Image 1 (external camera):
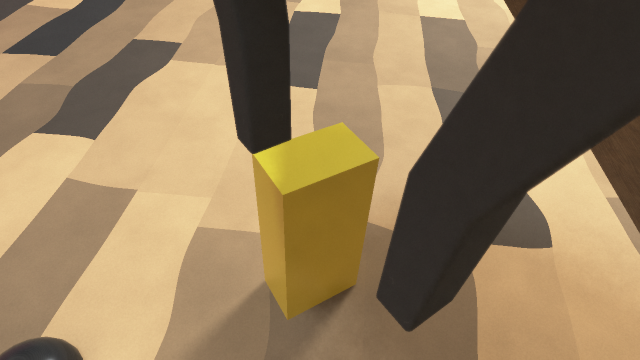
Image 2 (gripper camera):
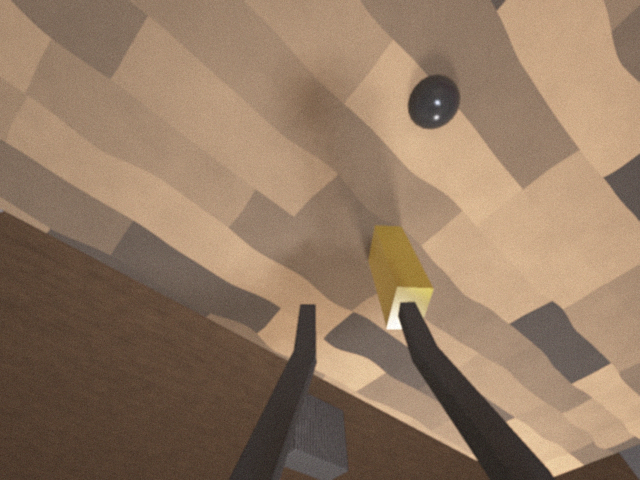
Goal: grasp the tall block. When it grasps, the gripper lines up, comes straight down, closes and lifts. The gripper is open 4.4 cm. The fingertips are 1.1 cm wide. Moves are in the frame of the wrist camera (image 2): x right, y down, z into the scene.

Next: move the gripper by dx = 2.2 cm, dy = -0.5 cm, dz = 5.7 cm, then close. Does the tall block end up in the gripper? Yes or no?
No

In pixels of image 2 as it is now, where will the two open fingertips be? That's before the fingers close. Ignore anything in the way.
(348, 285) and (409, 284)

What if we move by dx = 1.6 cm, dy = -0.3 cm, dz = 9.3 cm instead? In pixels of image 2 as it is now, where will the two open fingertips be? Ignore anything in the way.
(336, 282) and (389, 281)

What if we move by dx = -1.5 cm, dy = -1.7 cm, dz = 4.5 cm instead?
(294, 270) and (360, 269)
